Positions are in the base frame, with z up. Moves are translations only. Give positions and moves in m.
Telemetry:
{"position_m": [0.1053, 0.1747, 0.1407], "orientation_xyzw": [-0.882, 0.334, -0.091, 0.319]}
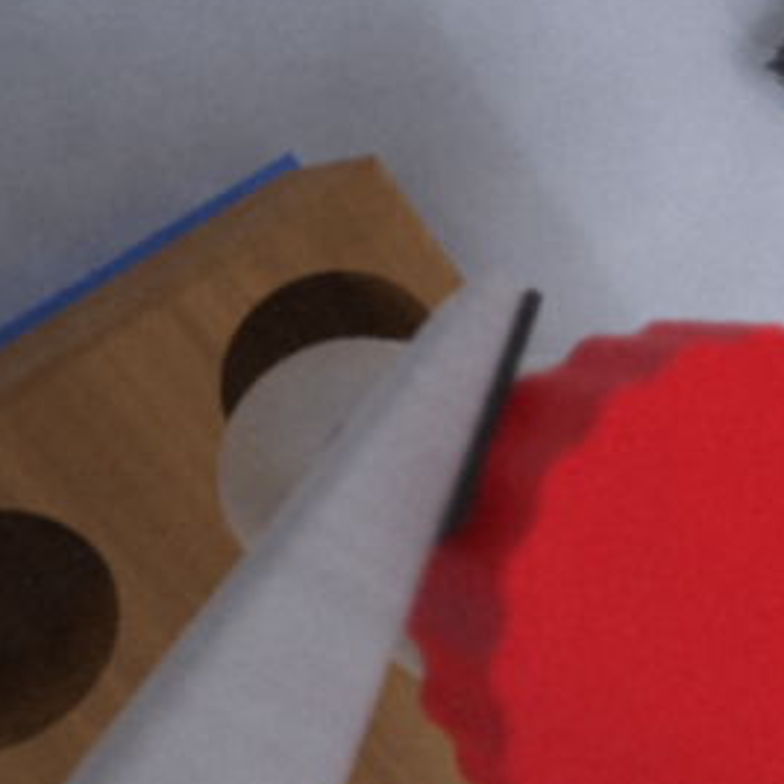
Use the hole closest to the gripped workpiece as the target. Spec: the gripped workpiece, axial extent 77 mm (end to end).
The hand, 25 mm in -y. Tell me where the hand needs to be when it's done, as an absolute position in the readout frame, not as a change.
[0.1053, 0.1497, 0.1407]
